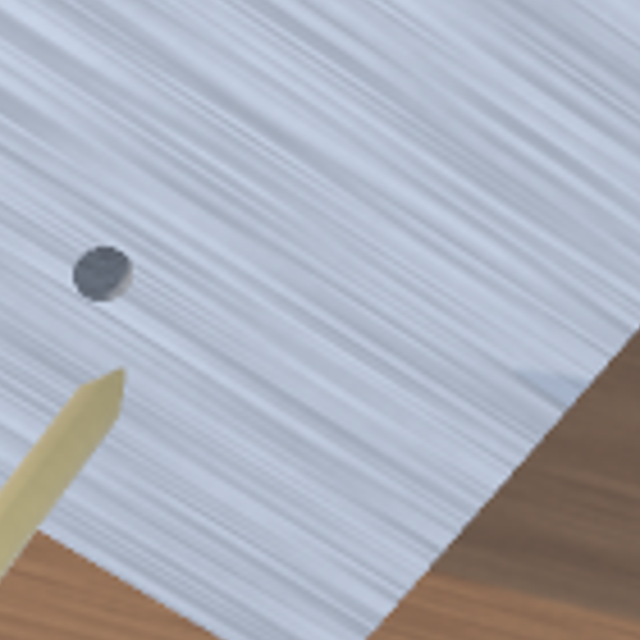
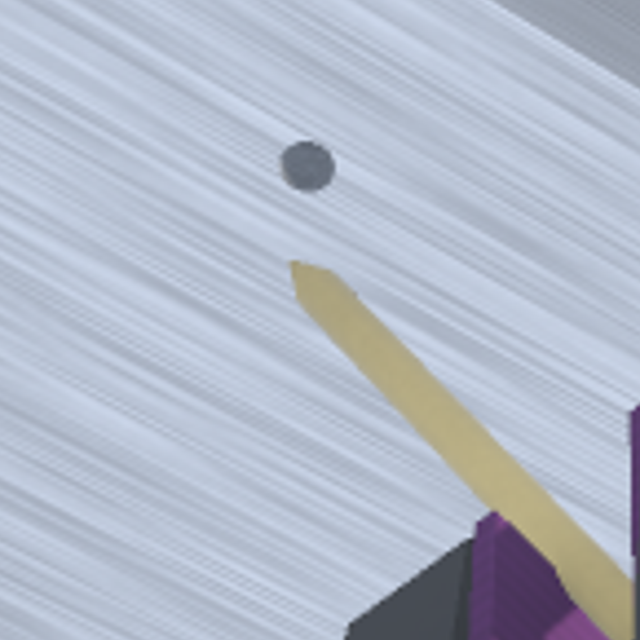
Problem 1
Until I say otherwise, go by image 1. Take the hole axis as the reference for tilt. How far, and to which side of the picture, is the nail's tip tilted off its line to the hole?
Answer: 25° to the right
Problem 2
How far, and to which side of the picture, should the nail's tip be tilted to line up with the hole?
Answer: 25° to the left
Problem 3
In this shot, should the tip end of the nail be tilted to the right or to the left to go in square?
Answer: It should be tilted to the left.
